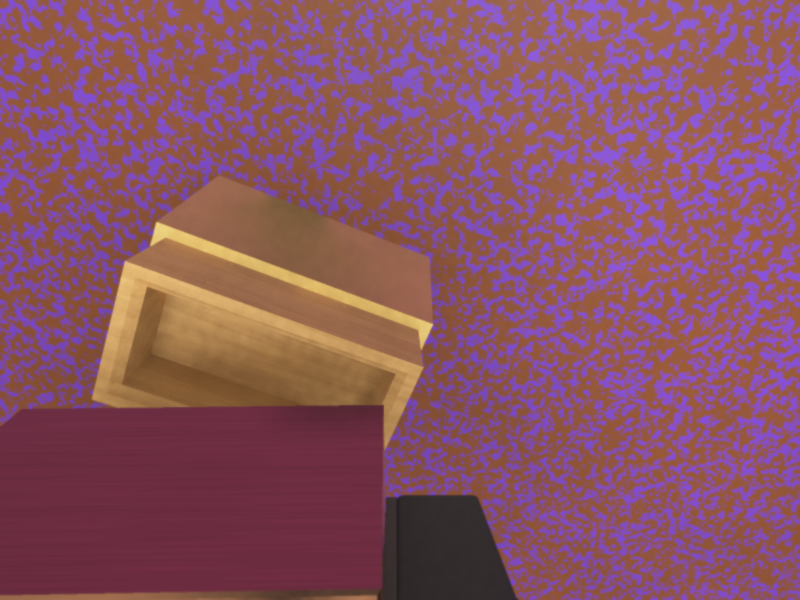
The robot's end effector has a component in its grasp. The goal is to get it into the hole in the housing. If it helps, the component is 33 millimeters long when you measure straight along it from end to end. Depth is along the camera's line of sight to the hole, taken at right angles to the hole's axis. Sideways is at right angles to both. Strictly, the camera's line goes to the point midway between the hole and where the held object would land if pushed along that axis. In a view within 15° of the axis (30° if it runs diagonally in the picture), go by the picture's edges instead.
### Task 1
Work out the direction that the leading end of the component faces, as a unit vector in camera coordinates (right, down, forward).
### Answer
[-0.02, -0.34, 0.94]

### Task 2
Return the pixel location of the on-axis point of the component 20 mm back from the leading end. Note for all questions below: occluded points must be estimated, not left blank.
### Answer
(161, 573)

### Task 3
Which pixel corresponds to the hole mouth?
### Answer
(256, 383)

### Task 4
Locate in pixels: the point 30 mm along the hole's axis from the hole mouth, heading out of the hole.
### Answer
(214, 471)

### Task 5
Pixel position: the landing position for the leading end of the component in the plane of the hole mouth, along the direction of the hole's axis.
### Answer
(263, 363)

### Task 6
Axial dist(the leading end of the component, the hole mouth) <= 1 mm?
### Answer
no

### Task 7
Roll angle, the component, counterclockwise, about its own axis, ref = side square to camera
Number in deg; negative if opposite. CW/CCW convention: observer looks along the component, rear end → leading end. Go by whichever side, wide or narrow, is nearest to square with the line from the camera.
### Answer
28

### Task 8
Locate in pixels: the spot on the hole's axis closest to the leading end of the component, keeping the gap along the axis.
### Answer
(205, 492)

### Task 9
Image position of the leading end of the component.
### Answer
(213, 466)

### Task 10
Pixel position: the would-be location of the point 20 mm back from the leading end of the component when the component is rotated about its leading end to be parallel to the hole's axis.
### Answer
(161, 574)

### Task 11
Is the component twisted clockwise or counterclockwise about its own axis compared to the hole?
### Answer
counterclockwise

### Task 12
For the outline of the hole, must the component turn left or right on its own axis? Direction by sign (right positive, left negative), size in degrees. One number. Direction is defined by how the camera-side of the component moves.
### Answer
22

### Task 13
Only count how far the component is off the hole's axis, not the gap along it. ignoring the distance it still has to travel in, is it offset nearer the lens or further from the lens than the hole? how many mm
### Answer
nearer the lens, 5.1 mm

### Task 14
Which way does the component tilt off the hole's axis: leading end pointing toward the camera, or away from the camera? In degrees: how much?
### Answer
0 deg
